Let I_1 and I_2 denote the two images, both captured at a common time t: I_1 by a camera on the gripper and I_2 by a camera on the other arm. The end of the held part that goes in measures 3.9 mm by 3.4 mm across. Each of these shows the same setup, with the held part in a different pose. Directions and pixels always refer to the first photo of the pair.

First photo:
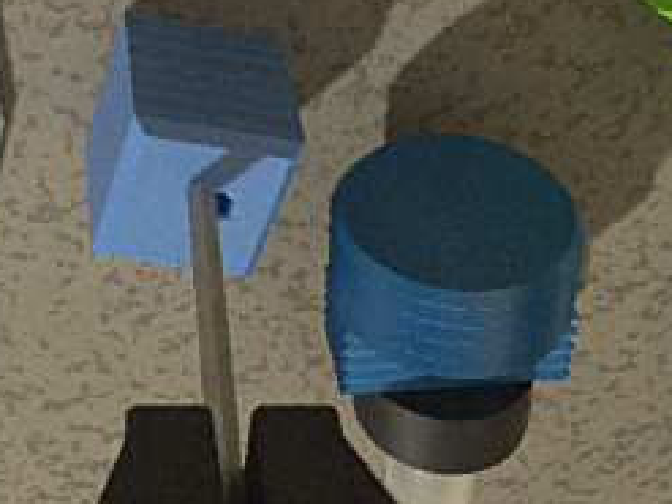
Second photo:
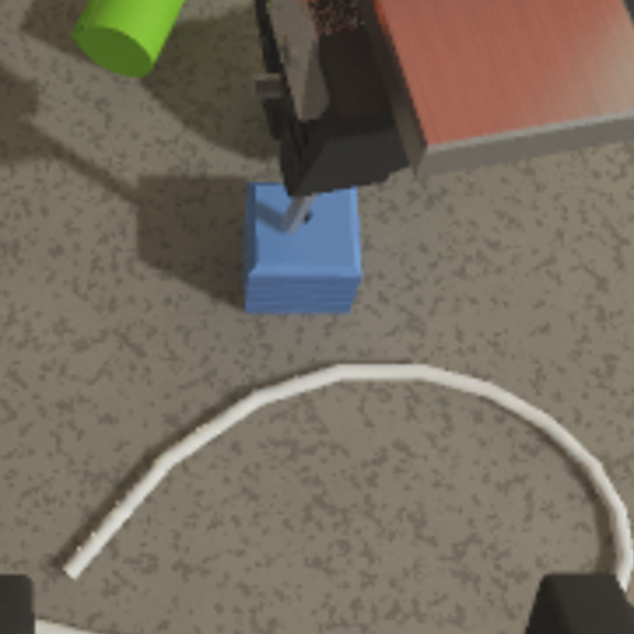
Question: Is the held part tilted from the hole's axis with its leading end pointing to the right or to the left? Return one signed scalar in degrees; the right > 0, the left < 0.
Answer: 3
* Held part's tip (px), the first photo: [199, 191]
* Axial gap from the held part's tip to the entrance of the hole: 0 mm

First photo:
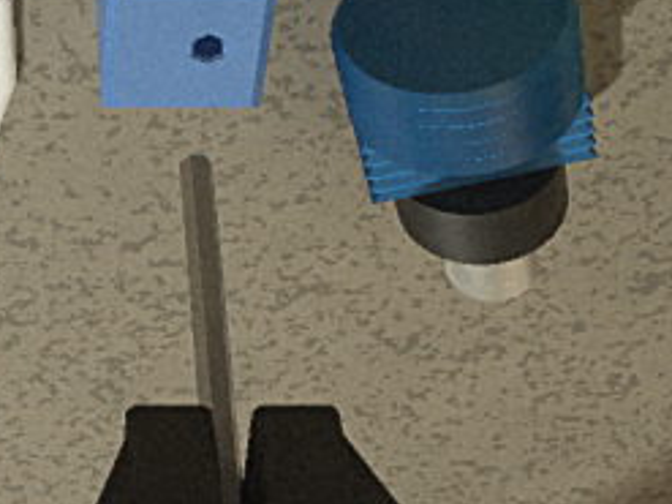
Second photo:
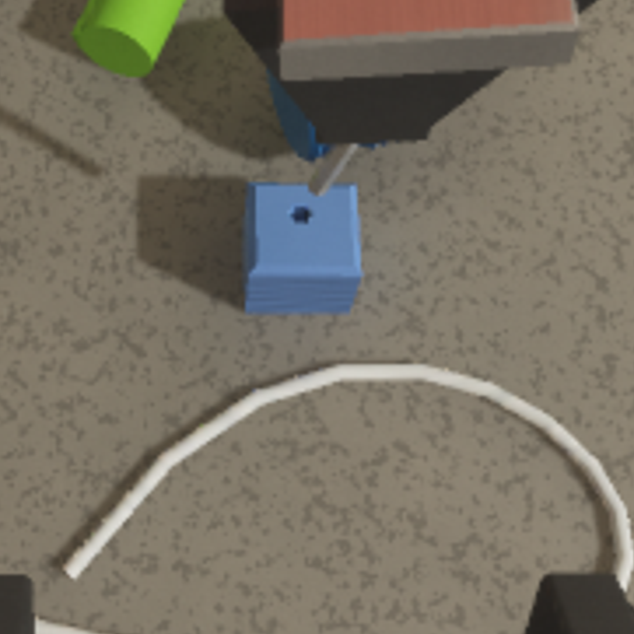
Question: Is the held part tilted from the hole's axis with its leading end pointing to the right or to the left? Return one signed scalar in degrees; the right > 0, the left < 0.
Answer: 2
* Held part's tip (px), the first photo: [195, 162]
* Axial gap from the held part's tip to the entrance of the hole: 17 mm

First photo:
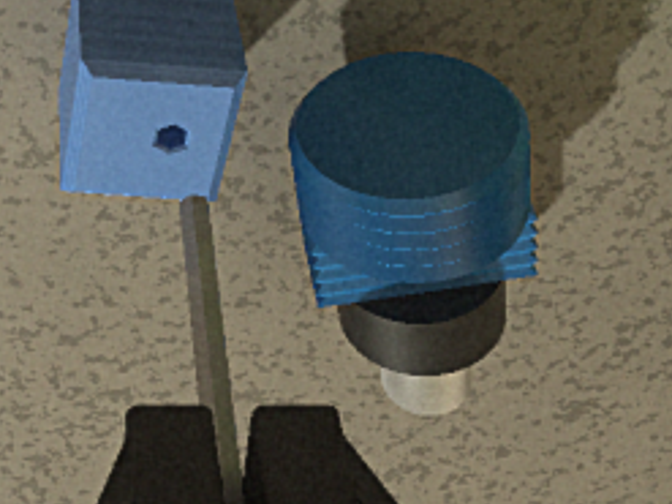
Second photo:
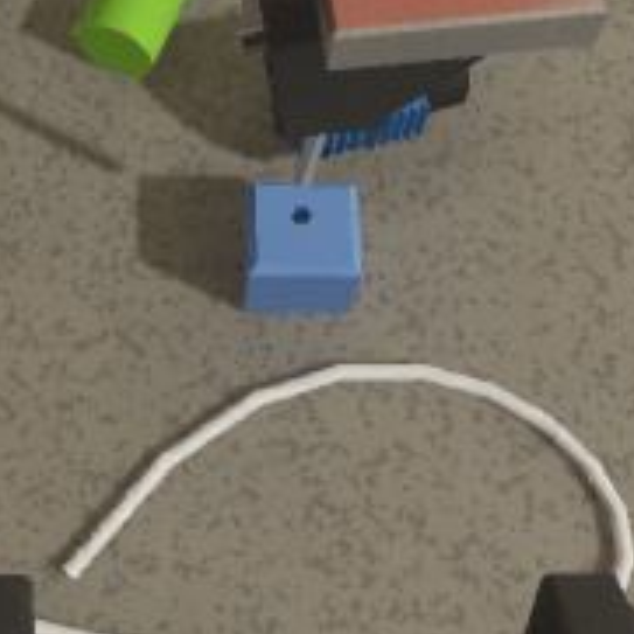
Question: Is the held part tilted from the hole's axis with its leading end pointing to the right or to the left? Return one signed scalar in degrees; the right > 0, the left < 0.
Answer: 1
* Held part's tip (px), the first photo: [194, 203]
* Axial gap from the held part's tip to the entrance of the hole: 12 mm

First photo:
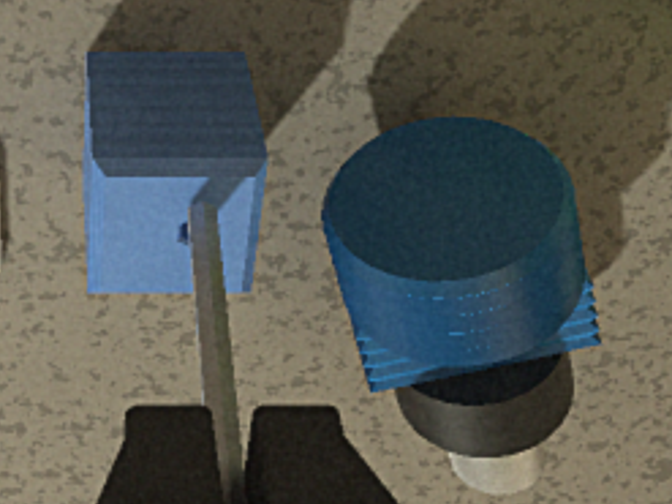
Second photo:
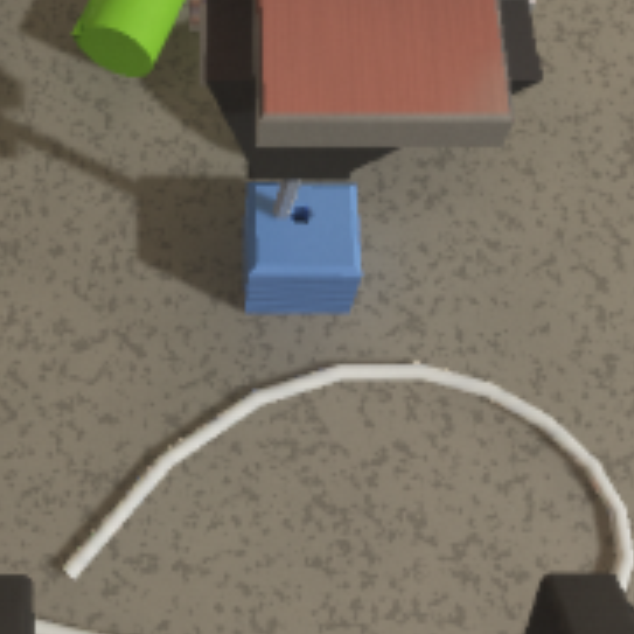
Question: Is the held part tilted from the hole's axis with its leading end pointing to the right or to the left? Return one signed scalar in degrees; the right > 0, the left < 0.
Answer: 2
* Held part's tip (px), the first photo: [201, 210]
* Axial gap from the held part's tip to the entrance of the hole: 0 mm

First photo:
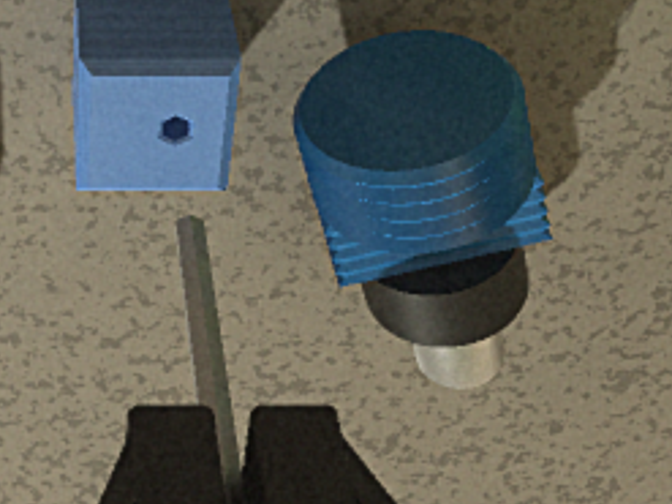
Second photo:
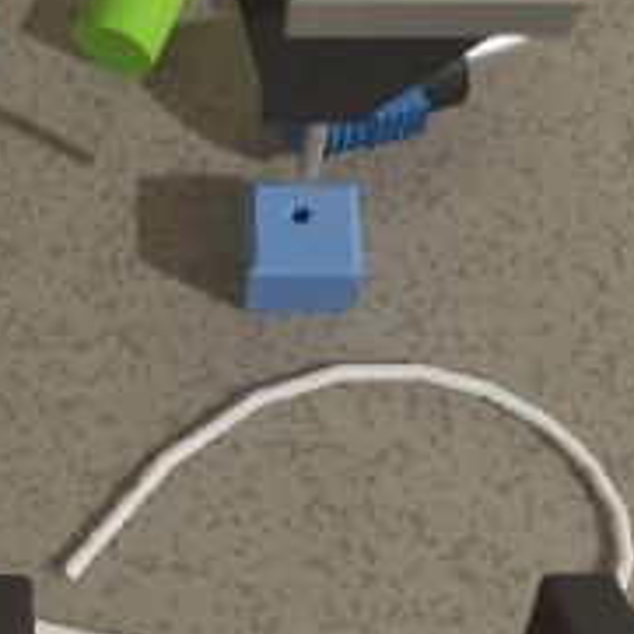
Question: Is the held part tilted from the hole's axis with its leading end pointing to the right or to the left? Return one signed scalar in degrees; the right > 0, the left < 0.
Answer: 0
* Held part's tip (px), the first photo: [188, 224]
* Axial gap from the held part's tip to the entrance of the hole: 18 mm

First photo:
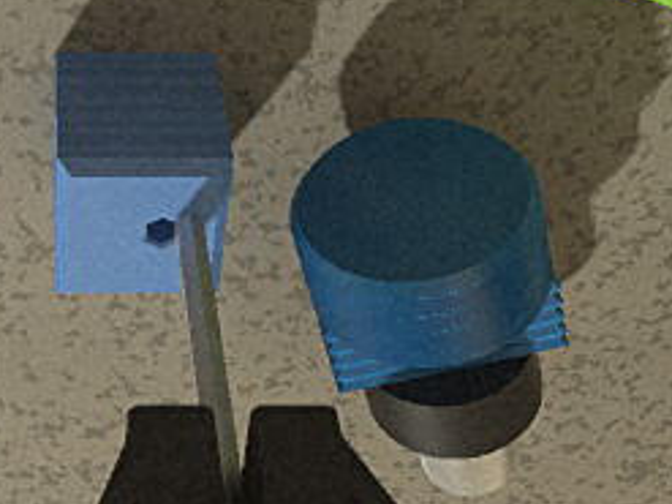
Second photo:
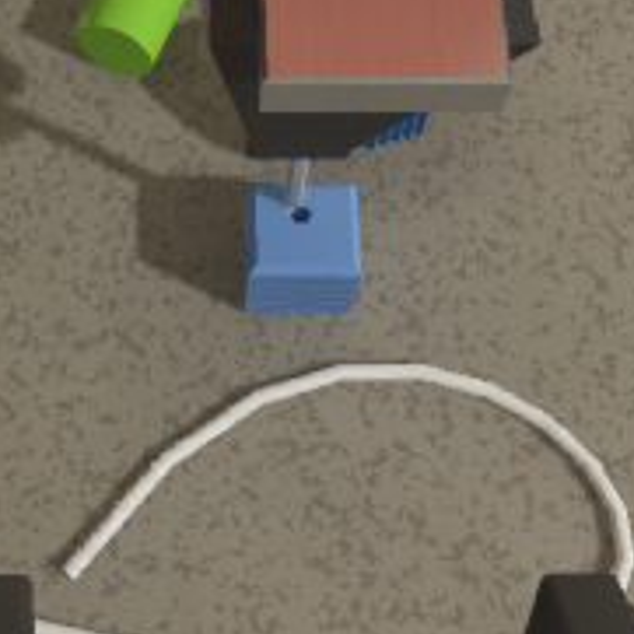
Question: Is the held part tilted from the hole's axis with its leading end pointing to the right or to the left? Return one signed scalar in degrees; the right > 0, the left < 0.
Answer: 0
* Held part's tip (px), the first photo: [188, 224]
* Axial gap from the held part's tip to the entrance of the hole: 0 mm
